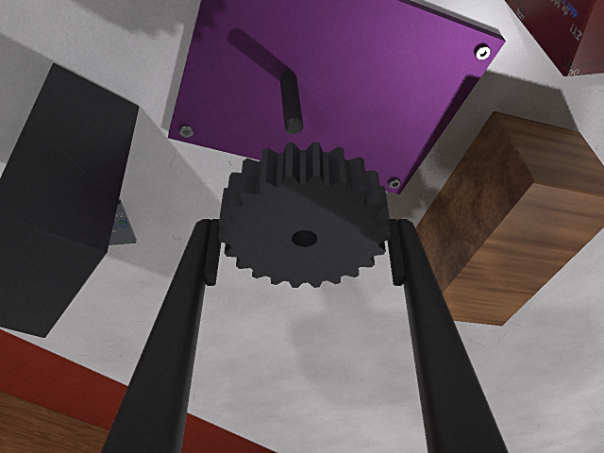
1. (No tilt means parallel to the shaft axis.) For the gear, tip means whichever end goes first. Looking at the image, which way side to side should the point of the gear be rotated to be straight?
Left
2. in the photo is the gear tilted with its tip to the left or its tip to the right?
right
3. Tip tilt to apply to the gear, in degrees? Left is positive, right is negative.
+5°
